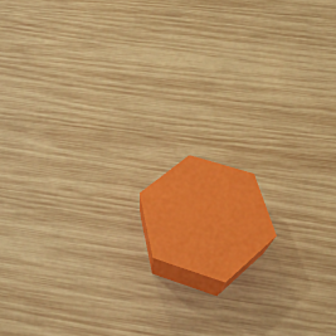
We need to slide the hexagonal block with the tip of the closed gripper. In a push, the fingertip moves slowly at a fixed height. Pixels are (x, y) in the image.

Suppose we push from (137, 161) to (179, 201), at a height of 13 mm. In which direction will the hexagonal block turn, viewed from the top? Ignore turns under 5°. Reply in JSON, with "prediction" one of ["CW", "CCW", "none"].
{"prediction": "none"}
